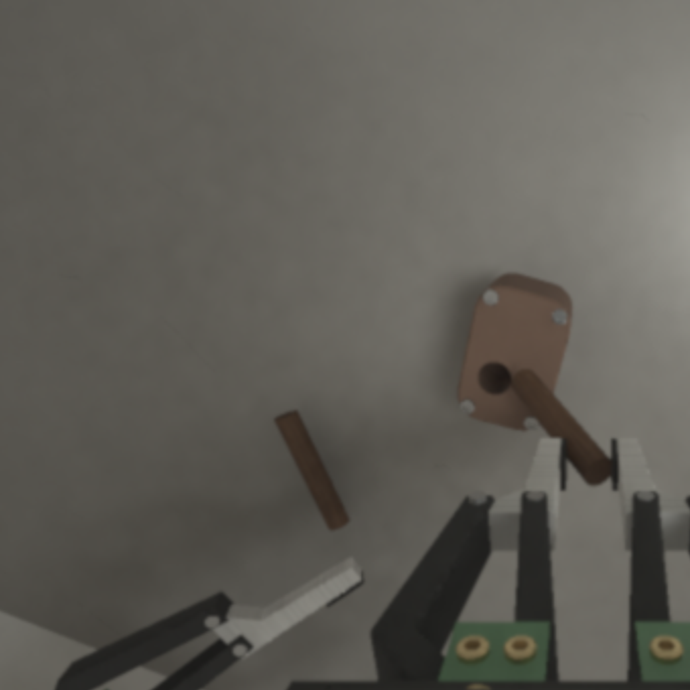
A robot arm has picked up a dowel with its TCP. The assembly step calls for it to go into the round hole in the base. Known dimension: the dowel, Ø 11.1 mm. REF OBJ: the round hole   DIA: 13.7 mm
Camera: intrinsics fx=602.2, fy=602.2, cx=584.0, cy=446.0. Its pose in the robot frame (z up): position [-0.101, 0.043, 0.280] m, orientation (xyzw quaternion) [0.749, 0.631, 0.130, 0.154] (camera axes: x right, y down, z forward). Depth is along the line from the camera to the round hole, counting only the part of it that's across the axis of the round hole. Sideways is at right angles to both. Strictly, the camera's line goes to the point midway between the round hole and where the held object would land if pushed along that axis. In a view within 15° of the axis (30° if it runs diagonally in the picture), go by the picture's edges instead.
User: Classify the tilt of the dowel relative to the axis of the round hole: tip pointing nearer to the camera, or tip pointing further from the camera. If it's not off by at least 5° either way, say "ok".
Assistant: ok
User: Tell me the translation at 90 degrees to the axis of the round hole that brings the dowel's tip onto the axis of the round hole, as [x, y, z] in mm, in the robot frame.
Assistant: [-2.3, -11.7, 0.0]
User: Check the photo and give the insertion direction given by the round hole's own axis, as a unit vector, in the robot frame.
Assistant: [0.00, 0.00, -1.00]
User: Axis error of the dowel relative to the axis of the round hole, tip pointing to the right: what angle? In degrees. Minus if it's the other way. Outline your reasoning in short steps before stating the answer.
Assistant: Tip at (523, 381)
50 mm back along its center line: (583, 453)
If it were straight, that would be at (509, 427)
The difference has a component of 80.6 px to the right
At about 3.04 px/mm, that's 80.6 / 3.04 = 26.5 mm
Its back end leans asin(26.5 / 50) = 32° that way, so its tip points to the left
=> -32
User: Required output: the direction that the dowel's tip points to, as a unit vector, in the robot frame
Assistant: [-0.32, -0.42, -0.85]
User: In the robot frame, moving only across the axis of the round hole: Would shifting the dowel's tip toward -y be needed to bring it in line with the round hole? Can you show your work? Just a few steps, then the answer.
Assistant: Move to the right ≈ -11.1 mm, along [0.54, 0.84, 0.00]
Move further from the camera ≈ 4.4 mm, along [0.84, -0.54, 0.00]
y: -11.1 × 0.84 + 4.4 × -0.54 = -11.7 mm
=> yes
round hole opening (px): (494, 378)
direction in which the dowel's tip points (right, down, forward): [-0.47, -0.56, 0.68]
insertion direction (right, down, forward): [0.00, -0.39, 0.92]
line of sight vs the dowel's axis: 39°
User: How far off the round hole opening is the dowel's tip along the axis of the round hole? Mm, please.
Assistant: Can't tell exactly from this far: roughly 0 to 9 mm. A closer look would settle it.
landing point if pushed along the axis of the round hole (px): (524, 379)
